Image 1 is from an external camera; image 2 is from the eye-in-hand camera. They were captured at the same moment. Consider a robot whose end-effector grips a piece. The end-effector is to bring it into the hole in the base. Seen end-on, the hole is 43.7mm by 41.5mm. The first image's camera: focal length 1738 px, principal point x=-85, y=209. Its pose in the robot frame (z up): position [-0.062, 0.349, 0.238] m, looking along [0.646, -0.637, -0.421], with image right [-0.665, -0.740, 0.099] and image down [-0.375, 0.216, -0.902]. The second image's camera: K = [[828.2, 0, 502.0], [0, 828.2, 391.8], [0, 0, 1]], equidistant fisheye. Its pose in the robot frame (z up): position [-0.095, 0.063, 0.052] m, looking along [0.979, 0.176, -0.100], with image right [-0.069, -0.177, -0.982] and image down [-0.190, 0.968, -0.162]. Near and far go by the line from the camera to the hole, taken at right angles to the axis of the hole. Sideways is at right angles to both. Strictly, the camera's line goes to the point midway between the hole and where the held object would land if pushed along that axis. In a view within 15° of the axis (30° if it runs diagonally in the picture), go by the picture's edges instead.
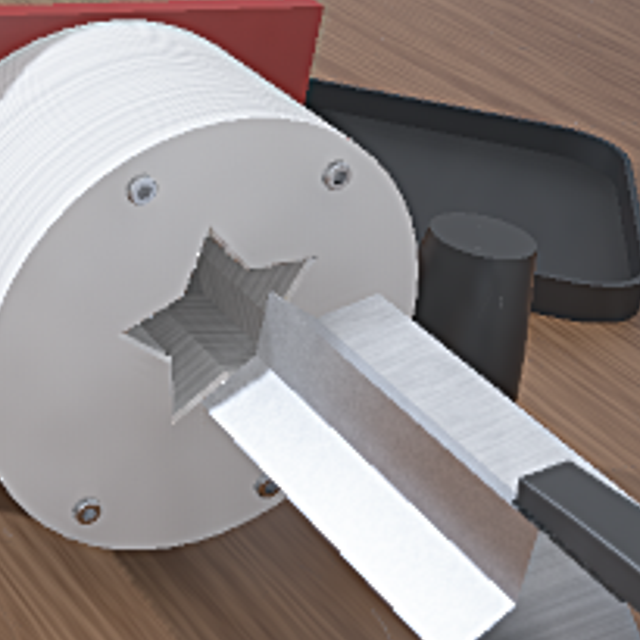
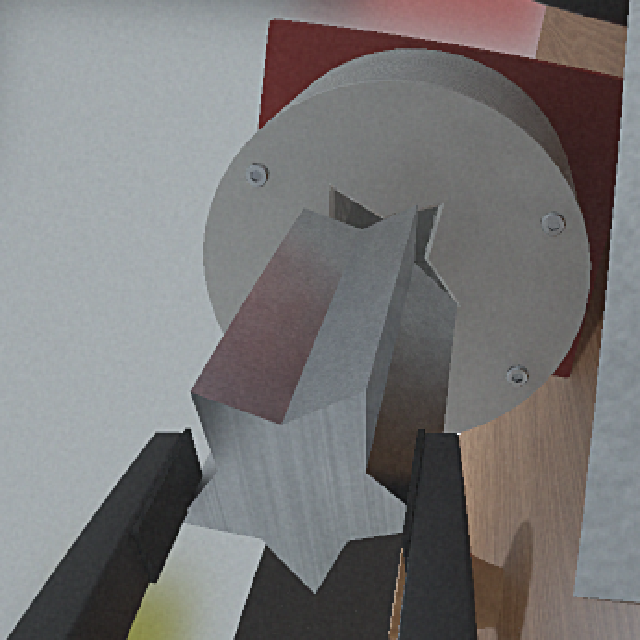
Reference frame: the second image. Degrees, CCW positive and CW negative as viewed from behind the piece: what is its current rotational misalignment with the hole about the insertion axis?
11°

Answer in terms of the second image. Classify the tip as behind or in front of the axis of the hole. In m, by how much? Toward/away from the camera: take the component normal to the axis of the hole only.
0.0054 m in front

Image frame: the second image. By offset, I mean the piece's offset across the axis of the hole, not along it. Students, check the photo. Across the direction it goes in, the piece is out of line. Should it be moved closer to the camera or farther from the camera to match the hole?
Farther
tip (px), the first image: x=298, y=371
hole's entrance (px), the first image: x=222, y=325
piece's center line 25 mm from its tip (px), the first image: x=369, y=438
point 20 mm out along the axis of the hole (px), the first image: x=272, y=373
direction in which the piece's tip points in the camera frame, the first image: [-0.36, -0.43, 0.83]
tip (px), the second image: x=366, y=278
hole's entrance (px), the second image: x=376, y=265
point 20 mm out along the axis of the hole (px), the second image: x=365, y=297
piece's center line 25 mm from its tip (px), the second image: x=348, y=327
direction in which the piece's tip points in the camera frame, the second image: [0.00, -0.53, 0.85]
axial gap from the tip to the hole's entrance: 0.0209 m
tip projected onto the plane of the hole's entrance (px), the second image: x=378, y=245
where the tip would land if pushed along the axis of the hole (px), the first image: x=245, y=321
